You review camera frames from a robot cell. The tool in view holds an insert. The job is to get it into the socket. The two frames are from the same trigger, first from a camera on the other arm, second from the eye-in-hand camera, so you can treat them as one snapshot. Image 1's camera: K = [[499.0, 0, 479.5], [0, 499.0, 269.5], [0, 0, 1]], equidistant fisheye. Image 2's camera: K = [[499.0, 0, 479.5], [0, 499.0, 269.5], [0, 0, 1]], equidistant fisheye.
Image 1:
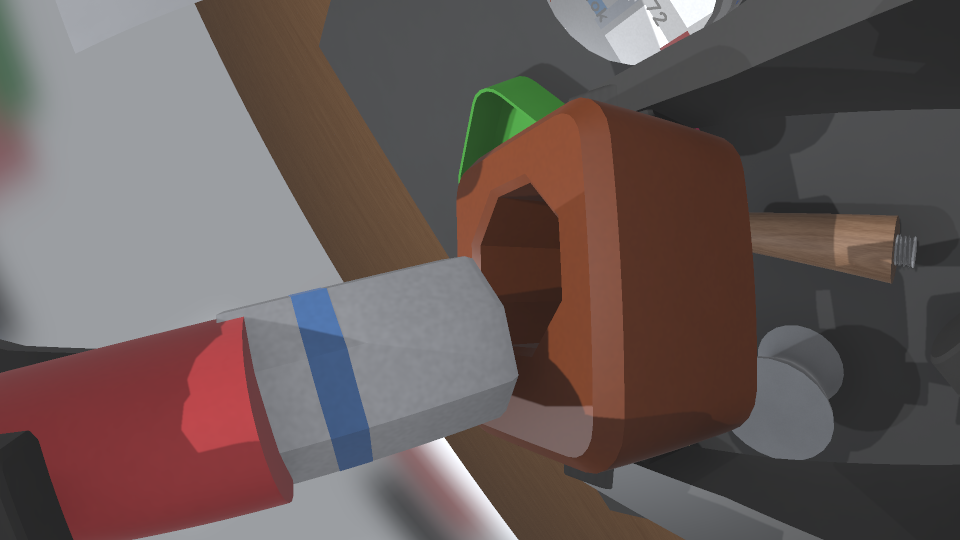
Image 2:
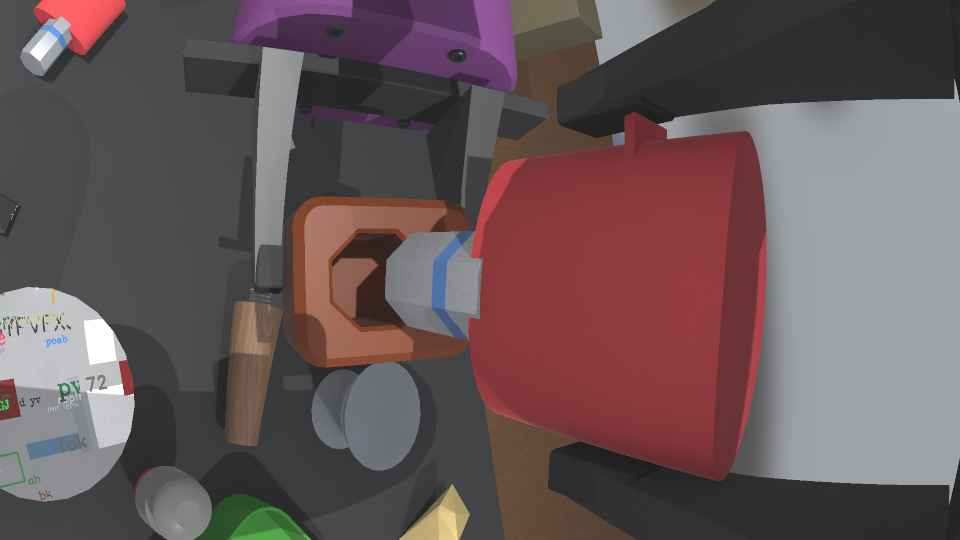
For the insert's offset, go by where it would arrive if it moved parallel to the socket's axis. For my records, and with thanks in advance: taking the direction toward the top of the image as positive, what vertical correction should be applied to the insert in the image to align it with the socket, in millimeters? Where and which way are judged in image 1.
+8.5 mm

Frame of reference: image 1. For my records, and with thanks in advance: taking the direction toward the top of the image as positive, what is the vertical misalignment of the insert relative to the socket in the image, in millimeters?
-8.5 mm

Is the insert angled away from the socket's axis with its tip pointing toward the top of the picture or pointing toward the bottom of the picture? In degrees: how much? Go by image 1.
Up, 13°

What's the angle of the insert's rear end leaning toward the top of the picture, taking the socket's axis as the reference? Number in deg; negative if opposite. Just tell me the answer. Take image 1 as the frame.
-13

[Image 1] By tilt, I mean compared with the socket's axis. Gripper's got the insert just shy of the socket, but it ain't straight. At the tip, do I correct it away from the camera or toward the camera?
Away

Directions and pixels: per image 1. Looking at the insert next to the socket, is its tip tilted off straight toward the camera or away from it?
Its tip is tilted off toward the camera.

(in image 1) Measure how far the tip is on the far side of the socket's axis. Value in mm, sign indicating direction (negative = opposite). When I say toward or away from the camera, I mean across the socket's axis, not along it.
0.0

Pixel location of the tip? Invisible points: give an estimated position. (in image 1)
(477, 333)

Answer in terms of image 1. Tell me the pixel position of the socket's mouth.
(509, 267)

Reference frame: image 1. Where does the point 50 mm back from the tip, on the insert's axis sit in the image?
(89, 435)

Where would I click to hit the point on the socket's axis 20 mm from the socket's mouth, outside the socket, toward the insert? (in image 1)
(358, 264)

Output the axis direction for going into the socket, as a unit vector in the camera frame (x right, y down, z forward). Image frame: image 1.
[0.90, 0.01, 0.44]

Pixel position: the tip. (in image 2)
(422, 279)

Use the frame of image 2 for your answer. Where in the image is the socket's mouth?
(379, 279)

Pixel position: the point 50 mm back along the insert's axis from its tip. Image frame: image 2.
(618, 298)

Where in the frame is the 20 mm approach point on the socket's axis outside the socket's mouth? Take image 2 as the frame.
(410, 279)

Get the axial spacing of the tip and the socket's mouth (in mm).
4.9 mm

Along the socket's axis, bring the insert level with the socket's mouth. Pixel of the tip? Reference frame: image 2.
(414, 279)

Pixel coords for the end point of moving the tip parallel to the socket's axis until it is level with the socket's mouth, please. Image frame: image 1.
(510, 332)
